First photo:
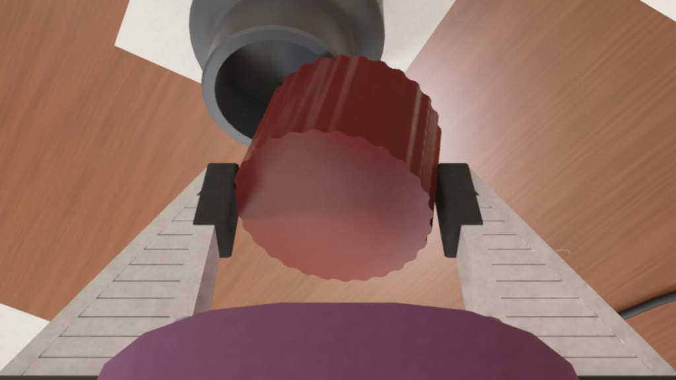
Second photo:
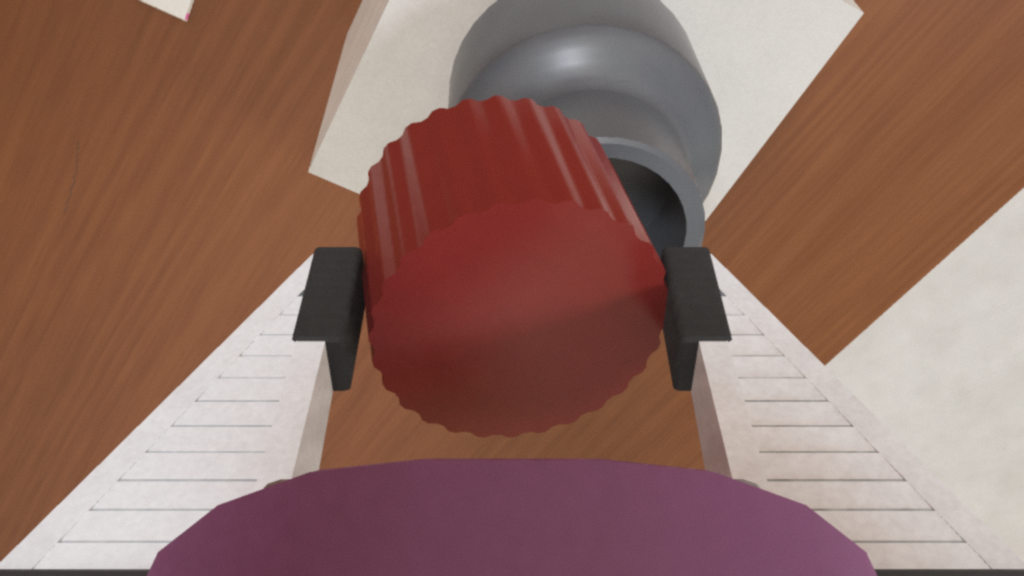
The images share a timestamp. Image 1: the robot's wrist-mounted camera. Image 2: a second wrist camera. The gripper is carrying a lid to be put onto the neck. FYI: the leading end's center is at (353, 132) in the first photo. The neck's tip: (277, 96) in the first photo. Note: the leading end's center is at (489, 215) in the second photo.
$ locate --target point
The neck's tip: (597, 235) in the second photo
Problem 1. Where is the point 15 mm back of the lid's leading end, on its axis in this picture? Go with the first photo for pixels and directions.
(341, 174)
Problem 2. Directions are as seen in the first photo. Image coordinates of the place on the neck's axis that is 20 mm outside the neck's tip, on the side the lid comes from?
(267, 152)
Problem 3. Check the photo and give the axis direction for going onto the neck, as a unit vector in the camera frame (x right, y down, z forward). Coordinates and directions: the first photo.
[0.03, -0.67, 0.74]
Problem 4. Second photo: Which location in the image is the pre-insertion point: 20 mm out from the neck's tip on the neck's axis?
(611, 314)
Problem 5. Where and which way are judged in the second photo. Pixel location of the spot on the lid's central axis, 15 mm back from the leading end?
(506, 274)
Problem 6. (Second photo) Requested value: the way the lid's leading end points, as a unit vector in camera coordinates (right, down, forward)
[-0.18, -0.60, 0.78]
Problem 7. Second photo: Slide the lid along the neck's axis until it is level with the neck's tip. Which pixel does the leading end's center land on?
(489, 200)
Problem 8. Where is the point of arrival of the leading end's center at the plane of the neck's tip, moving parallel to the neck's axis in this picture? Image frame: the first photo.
(353, 121)
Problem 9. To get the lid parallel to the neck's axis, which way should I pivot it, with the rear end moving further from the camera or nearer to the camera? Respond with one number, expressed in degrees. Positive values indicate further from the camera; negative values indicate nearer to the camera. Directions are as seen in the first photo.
0
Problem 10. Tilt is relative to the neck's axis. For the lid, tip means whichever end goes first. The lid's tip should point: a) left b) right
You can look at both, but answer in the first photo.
a
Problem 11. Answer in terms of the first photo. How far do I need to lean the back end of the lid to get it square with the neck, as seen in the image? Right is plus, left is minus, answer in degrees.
9°
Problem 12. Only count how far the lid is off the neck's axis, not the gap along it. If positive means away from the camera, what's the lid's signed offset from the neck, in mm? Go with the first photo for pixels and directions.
+5.0 mm
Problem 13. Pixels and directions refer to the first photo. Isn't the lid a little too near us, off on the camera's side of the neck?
No
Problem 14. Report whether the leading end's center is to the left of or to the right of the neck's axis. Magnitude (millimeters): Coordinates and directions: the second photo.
16.2 mm left
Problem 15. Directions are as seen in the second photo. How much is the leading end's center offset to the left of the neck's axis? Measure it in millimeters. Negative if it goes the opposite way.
16.2
